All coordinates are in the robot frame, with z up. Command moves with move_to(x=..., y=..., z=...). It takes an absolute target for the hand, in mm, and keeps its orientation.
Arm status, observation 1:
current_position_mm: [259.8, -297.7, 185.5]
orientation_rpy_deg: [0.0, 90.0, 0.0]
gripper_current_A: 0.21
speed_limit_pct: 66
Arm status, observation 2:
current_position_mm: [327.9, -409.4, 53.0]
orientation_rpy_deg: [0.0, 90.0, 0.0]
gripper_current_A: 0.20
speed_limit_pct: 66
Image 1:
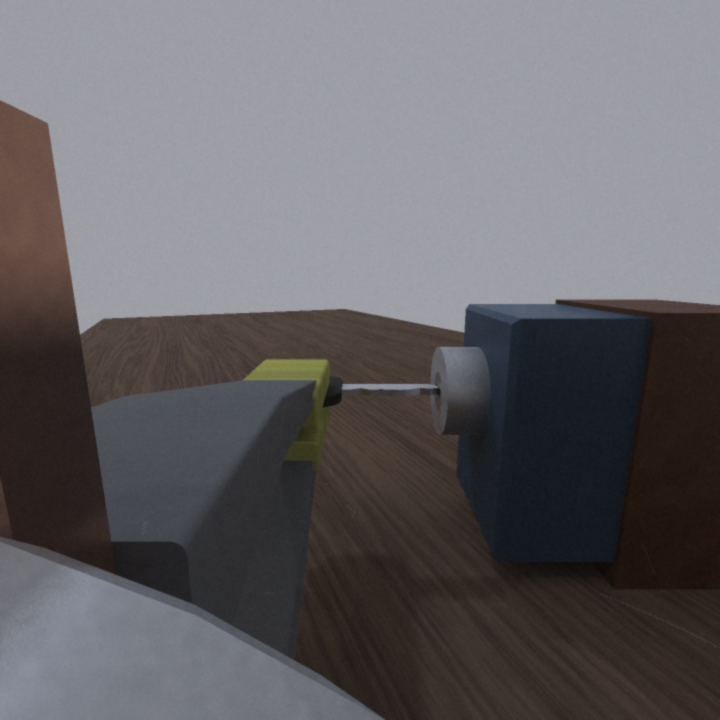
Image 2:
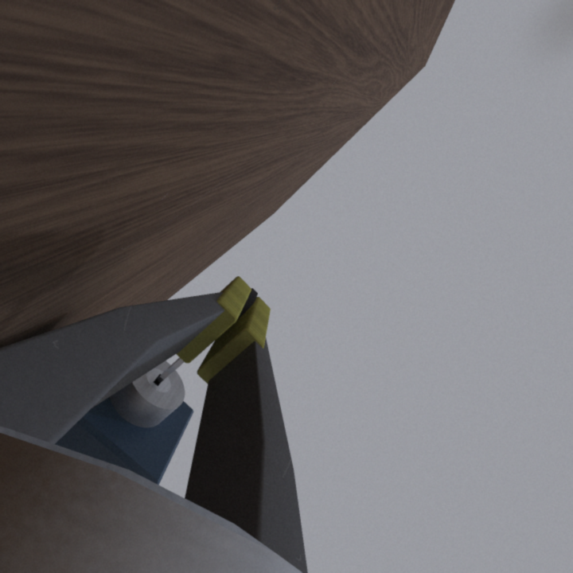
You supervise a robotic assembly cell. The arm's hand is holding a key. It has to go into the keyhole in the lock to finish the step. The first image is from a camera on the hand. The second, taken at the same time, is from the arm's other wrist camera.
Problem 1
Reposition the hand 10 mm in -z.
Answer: move_to(x=327.9, y=-409.4, z=43.0)
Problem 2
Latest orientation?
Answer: [0.0, 90.0, 0.0]
